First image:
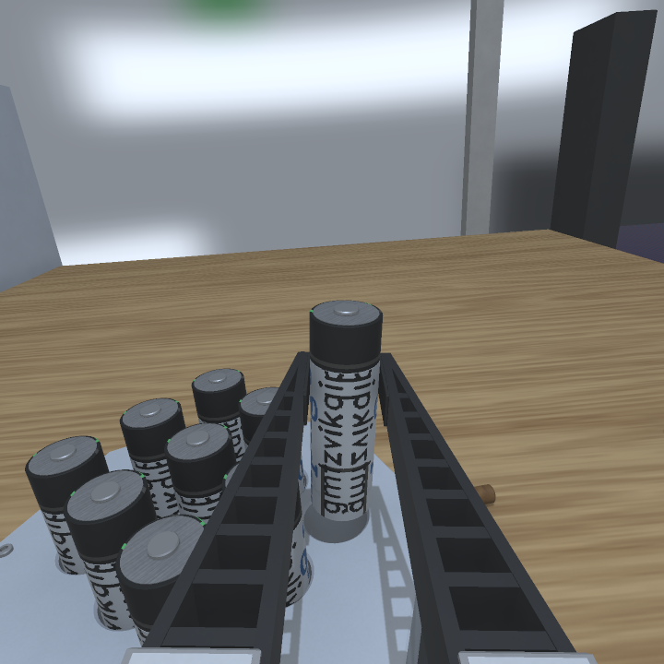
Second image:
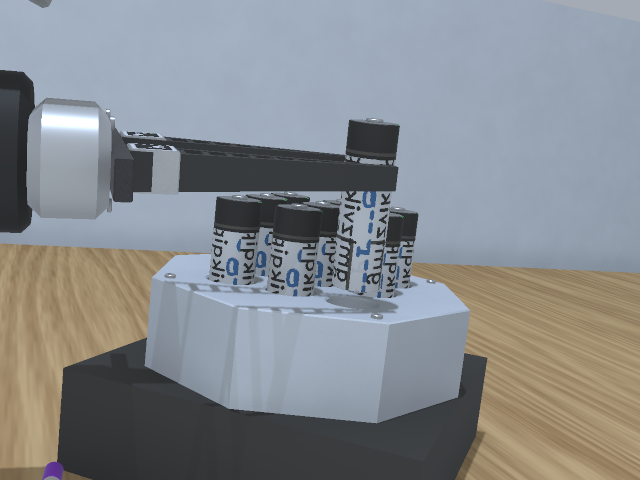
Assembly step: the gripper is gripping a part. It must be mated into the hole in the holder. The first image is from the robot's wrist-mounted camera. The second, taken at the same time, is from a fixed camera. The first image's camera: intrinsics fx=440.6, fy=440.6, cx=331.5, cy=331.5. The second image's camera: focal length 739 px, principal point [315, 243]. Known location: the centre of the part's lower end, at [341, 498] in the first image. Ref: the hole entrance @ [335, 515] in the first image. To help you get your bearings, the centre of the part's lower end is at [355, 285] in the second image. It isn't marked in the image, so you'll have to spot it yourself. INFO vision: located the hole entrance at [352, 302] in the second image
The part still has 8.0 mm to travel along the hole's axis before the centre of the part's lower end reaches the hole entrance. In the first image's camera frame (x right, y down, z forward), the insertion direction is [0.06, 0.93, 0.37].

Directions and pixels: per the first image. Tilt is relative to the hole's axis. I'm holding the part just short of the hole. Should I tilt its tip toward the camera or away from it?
Toward the camera.
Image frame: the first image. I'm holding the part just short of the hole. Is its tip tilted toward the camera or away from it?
Away from the camera.
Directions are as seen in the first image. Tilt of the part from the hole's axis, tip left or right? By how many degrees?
left, 4°
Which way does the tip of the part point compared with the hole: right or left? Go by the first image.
Left
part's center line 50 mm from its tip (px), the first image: [344, 373]
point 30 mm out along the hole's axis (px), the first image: [329, 445]
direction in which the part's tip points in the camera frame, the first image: [-0.01, 0.91, 0.41]
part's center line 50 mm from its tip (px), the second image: [369, 170]
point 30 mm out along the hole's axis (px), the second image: [360, 234]
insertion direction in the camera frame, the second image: [-0.11, 0.98, 0.14]
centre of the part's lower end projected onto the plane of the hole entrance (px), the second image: [353, 303]
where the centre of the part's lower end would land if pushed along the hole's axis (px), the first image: [342, 515]
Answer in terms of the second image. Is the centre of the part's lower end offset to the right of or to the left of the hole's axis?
right
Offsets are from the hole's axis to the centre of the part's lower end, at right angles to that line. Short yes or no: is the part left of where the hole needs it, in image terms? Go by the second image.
No
